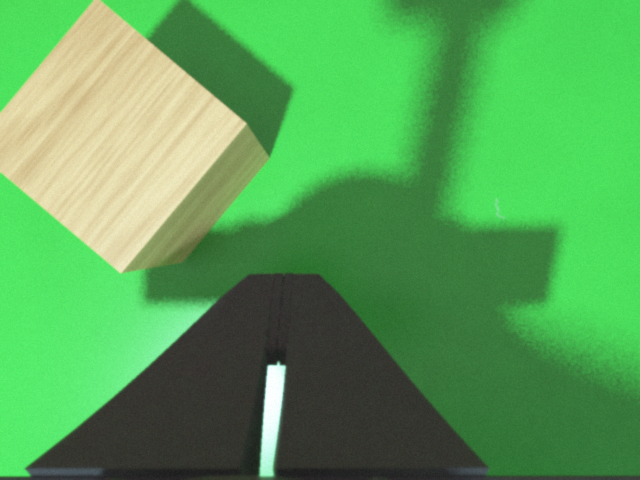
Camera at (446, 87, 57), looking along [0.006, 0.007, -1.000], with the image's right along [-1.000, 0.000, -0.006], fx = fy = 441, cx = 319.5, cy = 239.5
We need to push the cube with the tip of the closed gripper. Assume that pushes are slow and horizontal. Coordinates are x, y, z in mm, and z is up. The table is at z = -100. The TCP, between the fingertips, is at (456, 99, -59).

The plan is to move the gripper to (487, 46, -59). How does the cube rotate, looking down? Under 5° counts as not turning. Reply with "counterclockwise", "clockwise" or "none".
counterclockwise

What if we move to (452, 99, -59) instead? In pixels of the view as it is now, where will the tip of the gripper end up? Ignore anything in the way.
(302, 281)

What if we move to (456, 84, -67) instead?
(287, 224)
